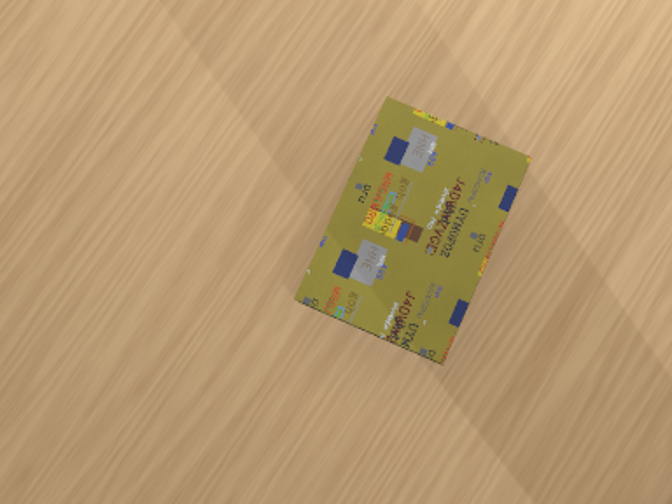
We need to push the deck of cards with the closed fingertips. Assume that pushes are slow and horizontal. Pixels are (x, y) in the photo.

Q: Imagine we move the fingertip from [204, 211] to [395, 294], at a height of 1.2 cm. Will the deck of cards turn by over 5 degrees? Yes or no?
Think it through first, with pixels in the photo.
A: In the photo, it goes mostly right.
The center of mass is at [414, 230].
The push's line passes below the center of mass.
Pushing right, below the center of mass, turns it counterclockwise.
Answer: Yes
